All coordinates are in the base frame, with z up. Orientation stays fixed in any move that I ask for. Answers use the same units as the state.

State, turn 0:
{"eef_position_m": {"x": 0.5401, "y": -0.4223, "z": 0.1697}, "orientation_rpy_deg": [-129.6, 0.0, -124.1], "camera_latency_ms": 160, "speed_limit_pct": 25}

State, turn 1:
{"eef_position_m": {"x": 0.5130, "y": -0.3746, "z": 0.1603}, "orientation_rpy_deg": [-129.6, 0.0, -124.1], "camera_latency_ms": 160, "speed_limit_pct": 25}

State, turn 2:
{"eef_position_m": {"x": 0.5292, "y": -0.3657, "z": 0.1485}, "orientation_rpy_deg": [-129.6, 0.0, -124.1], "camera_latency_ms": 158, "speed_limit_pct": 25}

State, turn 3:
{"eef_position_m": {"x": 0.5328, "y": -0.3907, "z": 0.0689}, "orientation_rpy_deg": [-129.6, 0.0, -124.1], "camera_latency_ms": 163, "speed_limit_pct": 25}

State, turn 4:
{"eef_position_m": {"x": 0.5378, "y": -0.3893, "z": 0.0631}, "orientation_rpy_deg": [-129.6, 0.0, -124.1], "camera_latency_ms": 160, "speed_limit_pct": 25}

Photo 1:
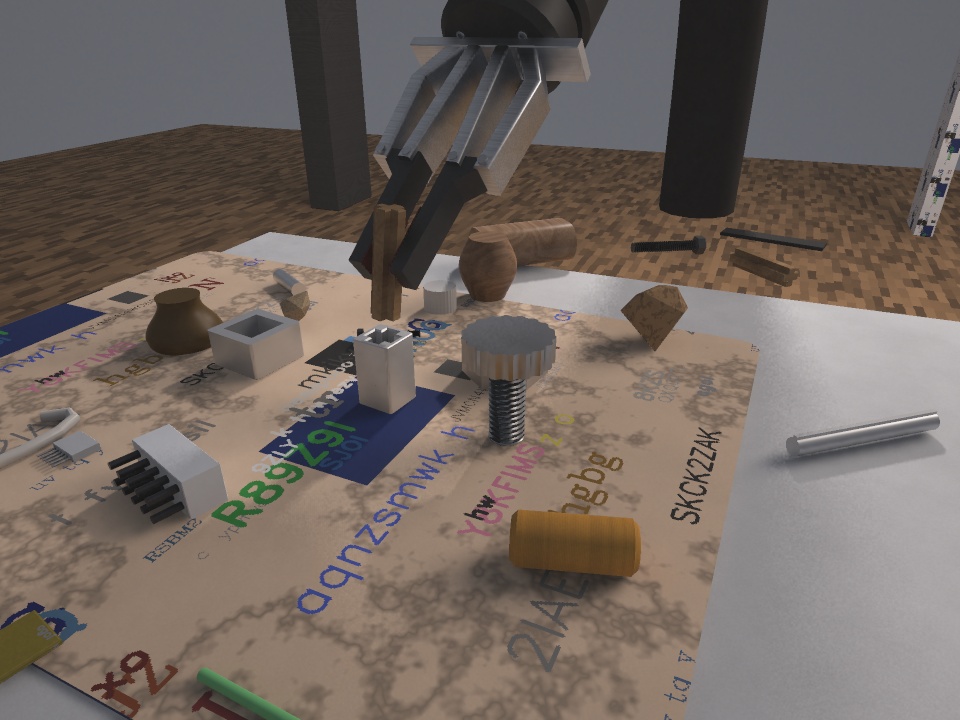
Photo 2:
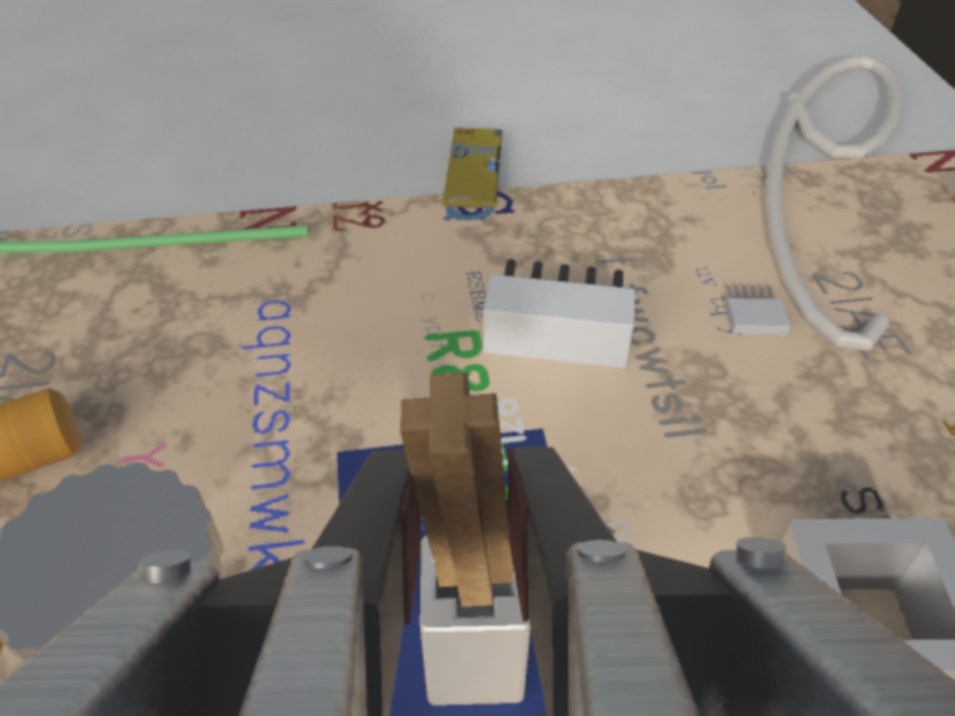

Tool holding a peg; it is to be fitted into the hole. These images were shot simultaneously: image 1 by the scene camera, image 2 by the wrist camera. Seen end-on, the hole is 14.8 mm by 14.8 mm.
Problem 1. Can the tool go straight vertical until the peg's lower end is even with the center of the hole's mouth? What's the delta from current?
{"x": 0.0000, "y": 0.0000, "z": -0.0082}

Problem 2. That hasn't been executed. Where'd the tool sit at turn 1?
{"x": 0.5130, "y": -0.3746, "z": 0.1603}
